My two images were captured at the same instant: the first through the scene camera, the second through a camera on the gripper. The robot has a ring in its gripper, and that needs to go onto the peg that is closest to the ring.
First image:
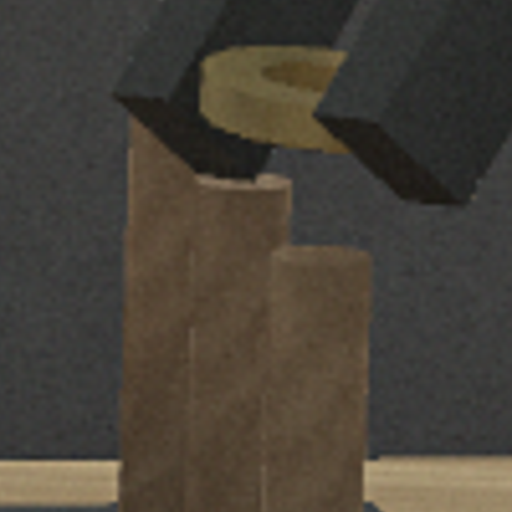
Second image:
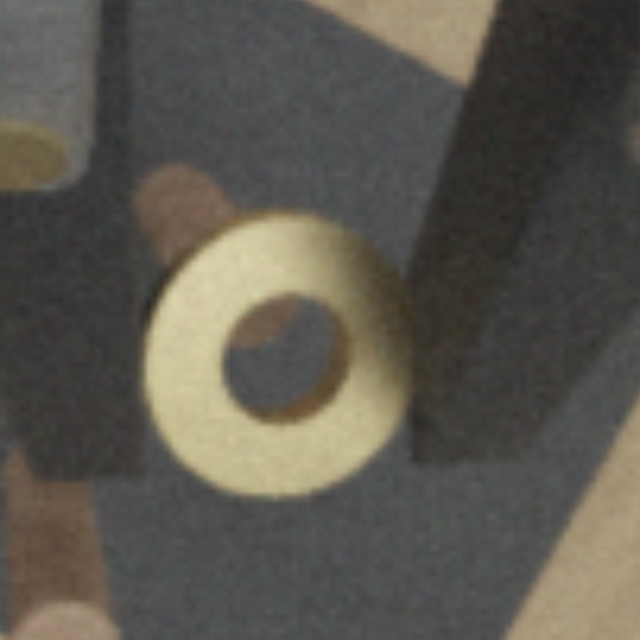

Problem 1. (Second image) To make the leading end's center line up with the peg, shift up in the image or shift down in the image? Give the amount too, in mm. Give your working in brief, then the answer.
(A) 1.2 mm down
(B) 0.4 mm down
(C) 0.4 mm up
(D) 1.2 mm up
Leading end at x=269, y=345, peg at x=246, y=293
Gap along the axis ≈ 12.2 mm
Pushed straight on, it lands at x=241, y=308
Its miss has a component of 14.9 px down in the image
Scale that way ≈ 11.94 px/mm
Offset = 14.9 / 11.94 = 1.2 mm
Answer: D
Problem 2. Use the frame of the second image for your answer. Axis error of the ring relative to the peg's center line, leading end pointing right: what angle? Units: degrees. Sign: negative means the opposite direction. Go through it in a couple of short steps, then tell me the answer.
Leading end at x=269, y=345
10 mm back along its center line: x=313, y=382
If it were straight, that would be at x=298, y=383
The difference has a component of 16.0 px right
At about 14.6 px/mm, that's 16.0 / 14.6 = 1.1 mm
Its rear end leans asin(1.1 / 10) = 6° that way, so its leading end points left
Answer: -6
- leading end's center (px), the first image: x=312, y=121
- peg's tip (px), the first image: x=321, y=255
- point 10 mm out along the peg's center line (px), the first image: x=324, y=145
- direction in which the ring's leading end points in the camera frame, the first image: [-0.08, 0.98, 0.19]
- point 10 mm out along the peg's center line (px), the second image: x=269, y=322
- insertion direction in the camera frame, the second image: [-0.18, -0.25, 0.95]
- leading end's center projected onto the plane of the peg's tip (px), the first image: x=307, y=255
